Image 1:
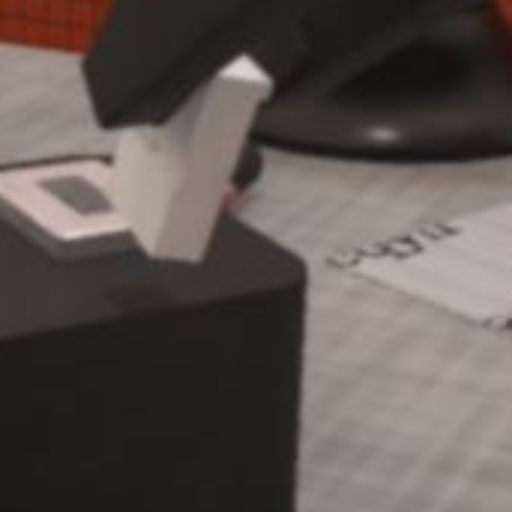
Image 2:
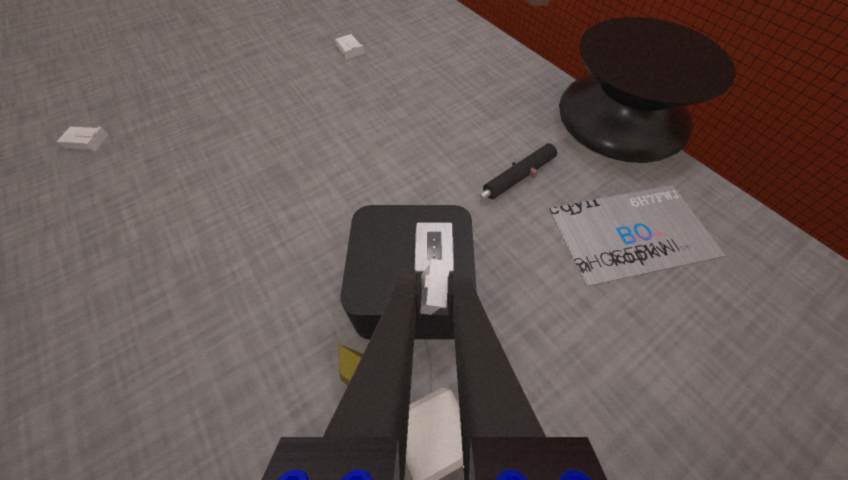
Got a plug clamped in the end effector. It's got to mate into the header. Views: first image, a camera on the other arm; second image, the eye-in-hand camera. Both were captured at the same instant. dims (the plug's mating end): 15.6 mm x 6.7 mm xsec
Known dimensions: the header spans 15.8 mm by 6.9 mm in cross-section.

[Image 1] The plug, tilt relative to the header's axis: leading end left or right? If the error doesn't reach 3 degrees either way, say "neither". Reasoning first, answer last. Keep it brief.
Leading end at (150, 227)
10 mm back along its center line: (176, 150)
If it were straight, that would be at (151, 144)
The difference has a component of 25.4 px right
At about 8.83 px/mm, that's 25.4 / 8.83 = 2.9 mm
Its top leans asin(2.9 / 10) = 17° that way, so its leading end points left
Answer: left
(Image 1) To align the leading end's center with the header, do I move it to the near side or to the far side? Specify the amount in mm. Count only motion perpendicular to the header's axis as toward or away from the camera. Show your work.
Image 1: leading end at (150, 227), header at (80, 194)
Image 2: leading end at (425, 295), header at (434, 245)
Let g be the gap along the axis, d the offset away from image 1's camera, and s the offset to the right in image 1
s ≈ 8.6 mm
In image 1 it looks -3.8 mm out along the axis: 0.95 g + 0.32 d - 0.01 s = -3.8
In image 2 it looks -20.6 mm out along the axis: 0.51 g + 0.77 d - 0.38 s = -20.6
Solving: g = 4.7 mm, d = -25.6 mm
Answer: 25.6 mm to the far side
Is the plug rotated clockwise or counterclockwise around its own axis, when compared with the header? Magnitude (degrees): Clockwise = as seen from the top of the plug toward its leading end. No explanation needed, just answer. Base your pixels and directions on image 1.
4 degrees clockwise
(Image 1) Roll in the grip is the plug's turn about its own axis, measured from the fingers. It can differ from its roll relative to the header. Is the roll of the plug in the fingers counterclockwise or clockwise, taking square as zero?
clockwise
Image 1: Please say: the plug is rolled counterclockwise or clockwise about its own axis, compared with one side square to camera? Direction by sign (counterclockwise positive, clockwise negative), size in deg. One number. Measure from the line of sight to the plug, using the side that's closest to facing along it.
30
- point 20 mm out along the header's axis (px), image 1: (79, 43)
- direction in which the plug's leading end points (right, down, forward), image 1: [-0.32, 0.83, 0.45]
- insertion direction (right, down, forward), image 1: [-0.03, 0.91, 0.42]
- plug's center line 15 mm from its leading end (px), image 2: (433, 287)
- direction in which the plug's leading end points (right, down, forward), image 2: [-0.22, 0.36, 0.91]
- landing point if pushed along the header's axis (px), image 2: (425, 299)
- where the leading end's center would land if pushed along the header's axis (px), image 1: (150, 264)
